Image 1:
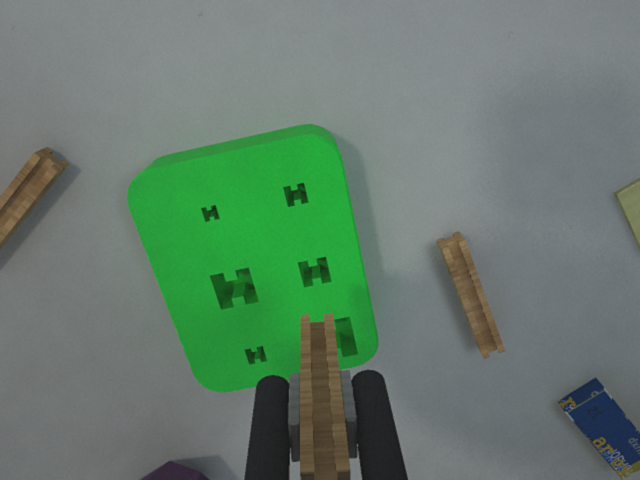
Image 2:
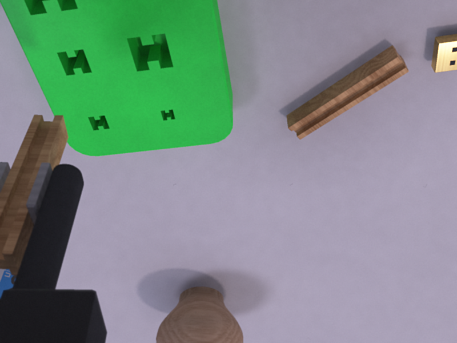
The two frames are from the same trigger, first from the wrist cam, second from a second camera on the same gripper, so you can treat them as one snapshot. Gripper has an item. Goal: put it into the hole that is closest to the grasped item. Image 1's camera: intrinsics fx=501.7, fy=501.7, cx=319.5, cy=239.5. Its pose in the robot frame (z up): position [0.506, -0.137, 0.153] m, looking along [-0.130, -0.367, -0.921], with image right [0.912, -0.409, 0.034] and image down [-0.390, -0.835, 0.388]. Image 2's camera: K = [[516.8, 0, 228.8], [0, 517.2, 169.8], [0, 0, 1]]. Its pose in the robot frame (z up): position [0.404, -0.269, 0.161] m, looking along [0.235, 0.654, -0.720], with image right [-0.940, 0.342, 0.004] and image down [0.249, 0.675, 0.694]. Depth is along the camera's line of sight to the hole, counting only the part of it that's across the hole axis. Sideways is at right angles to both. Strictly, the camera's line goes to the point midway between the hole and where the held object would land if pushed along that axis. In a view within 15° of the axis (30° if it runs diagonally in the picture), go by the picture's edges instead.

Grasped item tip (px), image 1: (317, 327)
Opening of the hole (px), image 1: (314, 272)
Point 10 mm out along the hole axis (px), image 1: (315, 287)
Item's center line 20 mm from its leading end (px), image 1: (320, 380)
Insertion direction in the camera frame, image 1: [-0.03, -0.39, 0.92]
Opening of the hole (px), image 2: (74, 62)
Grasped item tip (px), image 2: (51, 125)
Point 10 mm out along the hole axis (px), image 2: (67, 80)
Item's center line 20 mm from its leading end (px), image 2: (32, 176)
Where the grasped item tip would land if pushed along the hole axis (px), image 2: (75, 64)
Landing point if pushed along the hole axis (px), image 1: (314, 270)
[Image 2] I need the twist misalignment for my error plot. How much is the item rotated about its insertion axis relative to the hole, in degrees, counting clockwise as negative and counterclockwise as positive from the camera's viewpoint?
-10°
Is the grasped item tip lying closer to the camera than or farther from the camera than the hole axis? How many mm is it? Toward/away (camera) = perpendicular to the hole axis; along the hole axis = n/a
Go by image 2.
0.5 mm farther
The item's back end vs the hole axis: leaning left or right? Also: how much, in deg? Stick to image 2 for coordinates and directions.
0 deg
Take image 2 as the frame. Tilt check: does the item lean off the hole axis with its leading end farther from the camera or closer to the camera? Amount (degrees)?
0 deg
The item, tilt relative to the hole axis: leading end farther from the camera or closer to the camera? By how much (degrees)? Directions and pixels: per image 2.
0 deg
